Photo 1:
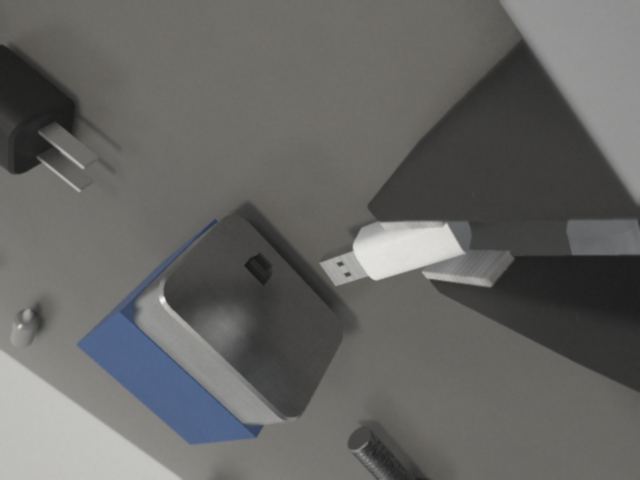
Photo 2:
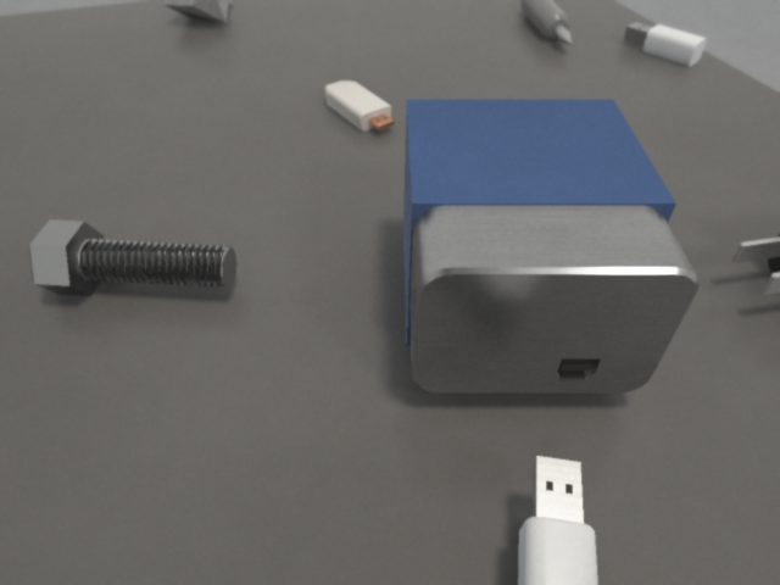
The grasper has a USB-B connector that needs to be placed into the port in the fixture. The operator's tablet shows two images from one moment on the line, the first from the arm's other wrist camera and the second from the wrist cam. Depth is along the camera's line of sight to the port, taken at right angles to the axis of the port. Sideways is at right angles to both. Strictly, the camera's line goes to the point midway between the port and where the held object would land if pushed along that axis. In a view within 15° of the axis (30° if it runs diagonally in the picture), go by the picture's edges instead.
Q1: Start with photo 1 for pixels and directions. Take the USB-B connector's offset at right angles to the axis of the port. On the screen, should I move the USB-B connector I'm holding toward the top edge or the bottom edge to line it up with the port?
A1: top
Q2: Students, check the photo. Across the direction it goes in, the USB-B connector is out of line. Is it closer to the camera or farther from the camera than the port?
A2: Farther
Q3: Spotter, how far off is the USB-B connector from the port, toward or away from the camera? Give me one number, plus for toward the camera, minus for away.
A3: -3.4 mm
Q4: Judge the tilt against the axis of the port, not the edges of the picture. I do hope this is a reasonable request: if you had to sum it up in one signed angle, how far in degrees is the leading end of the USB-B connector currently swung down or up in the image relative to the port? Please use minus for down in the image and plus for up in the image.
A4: +6°
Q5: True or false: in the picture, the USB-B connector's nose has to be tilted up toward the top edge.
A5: False
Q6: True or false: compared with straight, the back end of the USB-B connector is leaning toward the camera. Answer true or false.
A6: false
